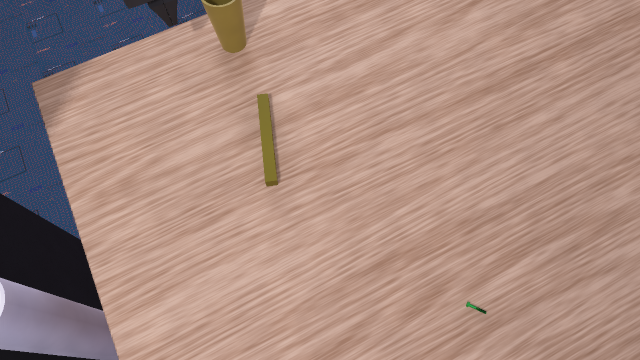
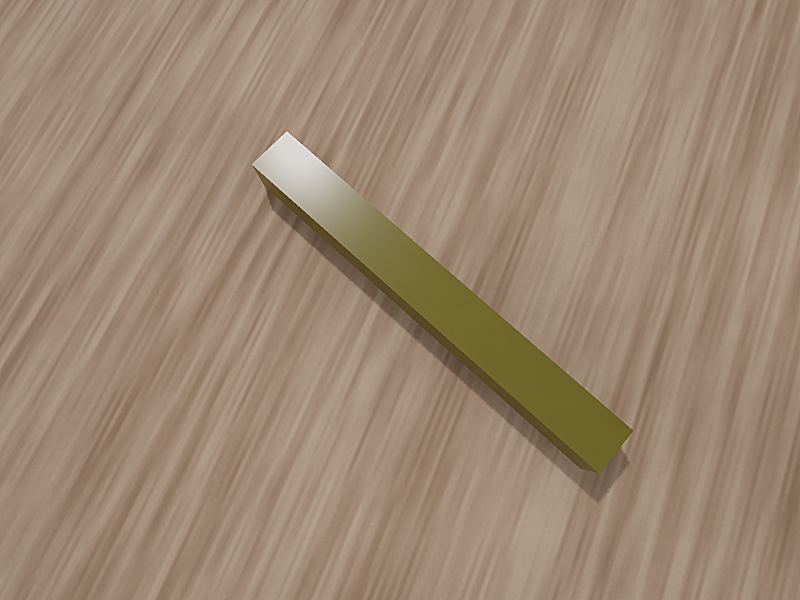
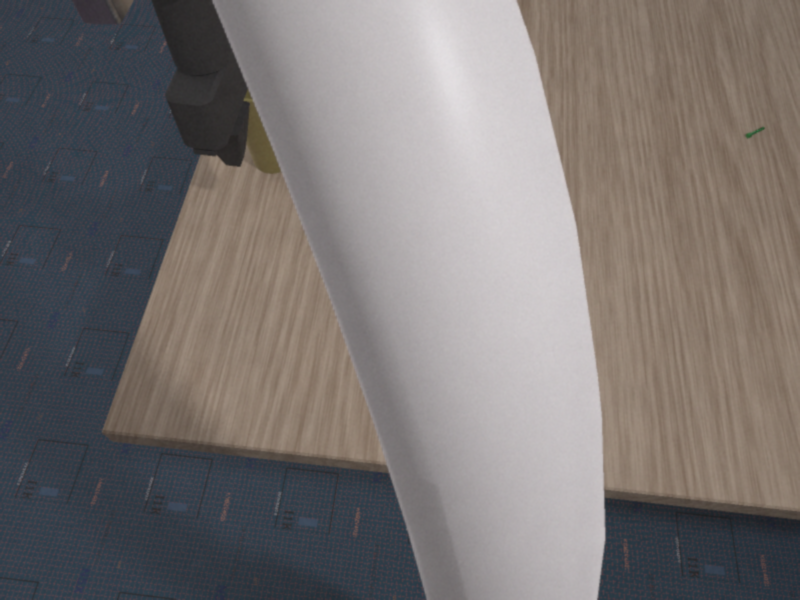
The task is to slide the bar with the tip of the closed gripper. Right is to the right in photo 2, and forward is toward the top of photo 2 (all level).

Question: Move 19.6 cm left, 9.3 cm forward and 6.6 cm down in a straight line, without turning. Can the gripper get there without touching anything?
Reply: Yes
